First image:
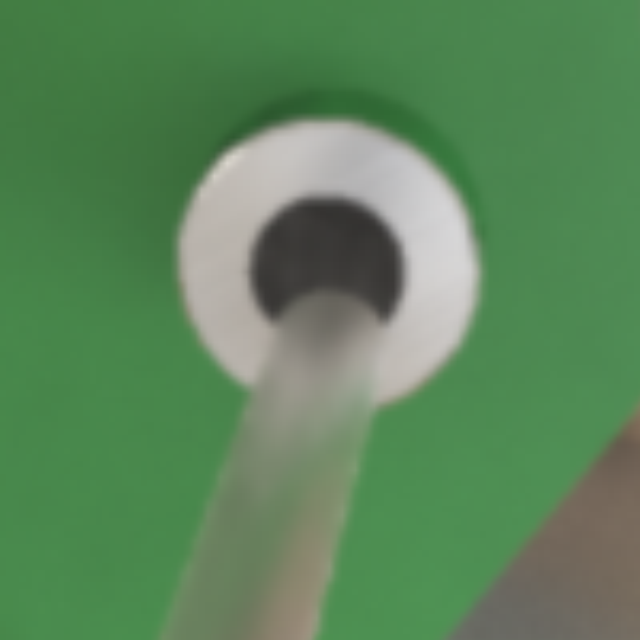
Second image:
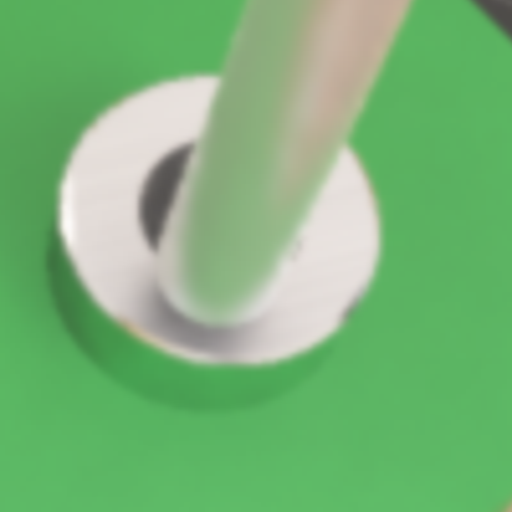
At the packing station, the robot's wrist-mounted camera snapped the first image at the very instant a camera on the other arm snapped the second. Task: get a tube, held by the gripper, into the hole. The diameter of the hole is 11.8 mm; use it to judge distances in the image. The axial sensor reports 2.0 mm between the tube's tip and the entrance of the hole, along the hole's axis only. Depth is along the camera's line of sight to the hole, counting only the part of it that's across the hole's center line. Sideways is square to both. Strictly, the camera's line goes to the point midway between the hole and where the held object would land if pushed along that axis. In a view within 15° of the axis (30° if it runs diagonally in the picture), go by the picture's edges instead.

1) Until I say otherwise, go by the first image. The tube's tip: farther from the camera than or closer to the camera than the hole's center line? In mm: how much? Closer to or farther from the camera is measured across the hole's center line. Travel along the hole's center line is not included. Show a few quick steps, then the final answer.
The first image: leading end at [329, 348], hole at [327, 272]
The second image: leading end at [217, 268], hole at [221, 214]
Let g be the gap along the axis, d the offset away from the first image's camera, and s the offset to the right in the first image
s ≈ 1.7 mm
In the first image it looks 5.2 mm out along the axis: 0.3 g + 0.95 d - 0.01 s = 5.2
In the second image it looks -3.5 mm out along the axis: 0.44 g - 0.89 d - 0.09 s = -3.5
Solving: g = 2.1 mm, d = 4.8 mm
Final answer: farther, 4.8 mm
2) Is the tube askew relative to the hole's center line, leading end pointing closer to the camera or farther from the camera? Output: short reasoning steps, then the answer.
Leading end at [329, 348]
50 mm back along its center line: [255, 581]
If it were straight, that would be at [259, 605]
The difference has a component of 21.8 px closer to the camera
At about 15.13 px/mm, that's 21.8 / 15.13 = 1.4 mm
Its back end leans asin(1.4 / 50) = 2° that way, so its leading end points farther from the camera
Final answer: farther
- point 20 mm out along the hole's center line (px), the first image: [302, 359]
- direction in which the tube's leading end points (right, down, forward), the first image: [0.10, -0.44, 0.89]
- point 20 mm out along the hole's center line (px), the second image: [275, 85]
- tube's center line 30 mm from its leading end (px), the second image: [304, 56]
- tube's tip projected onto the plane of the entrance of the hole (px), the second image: [212, 279]
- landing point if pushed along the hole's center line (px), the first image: [331, 339]
